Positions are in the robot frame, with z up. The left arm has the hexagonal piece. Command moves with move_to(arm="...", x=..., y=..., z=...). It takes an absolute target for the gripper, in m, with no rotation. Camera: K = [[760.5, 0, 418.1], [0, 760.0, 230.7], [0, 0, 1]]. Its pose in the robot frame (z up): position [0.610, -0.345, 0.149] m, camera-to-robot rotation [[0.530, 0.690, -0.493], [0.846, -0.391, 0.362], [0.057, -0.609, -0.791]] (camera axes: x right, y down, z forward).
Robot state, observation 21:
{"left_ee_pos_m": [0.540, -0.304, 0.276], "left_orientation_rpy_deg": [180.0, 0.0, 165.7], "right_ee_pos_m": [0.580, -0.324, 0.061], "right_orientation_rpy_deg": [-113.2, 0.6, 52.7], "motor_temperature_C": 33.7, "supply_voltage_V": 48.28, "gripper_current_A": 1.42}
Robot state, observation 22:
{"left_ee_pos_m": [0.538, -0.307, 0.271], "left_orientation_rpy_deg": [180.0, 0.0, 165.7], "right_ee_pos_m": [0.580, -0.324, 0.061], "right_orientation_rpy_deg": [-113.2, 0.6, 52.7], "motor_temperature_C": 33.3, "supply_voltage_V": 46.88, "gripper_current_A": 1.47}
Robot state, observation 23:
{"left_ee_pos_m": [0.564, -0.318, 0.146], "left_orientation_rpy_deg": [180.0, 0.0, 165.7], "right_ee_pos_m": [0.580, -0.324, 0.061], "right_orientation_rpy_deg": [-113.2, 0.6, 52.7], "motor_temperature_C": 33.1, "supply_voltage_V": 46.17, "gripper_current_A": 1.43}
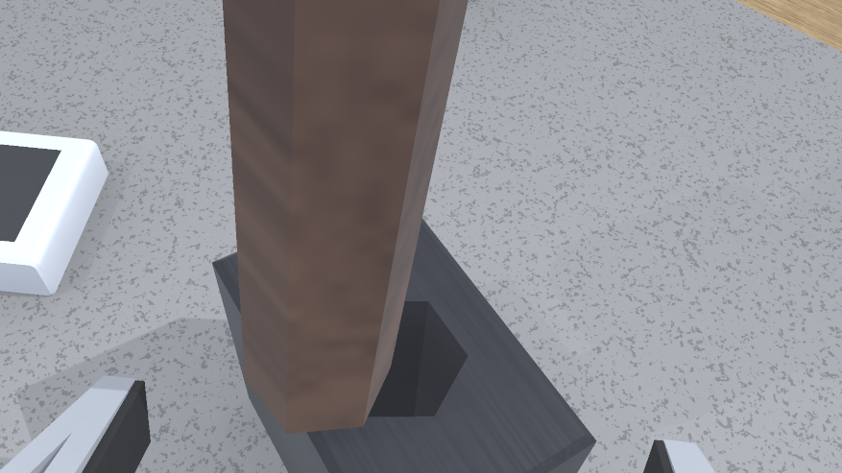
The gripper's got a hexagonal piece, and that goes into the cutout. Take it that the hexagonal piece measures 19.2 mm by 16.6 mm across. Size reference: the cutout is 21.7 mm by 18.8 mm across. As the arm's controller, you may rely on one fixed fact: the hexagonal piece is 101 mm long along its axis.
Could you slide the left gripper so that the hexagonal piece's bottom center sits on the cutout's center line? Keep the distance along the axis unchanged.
move_to(arm="left", x=0.564, y=-0.306, z=0.146)
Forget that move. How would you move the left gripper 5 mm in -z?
move_to(arm="left", x=0.564, y=-0.318, z=0.141)
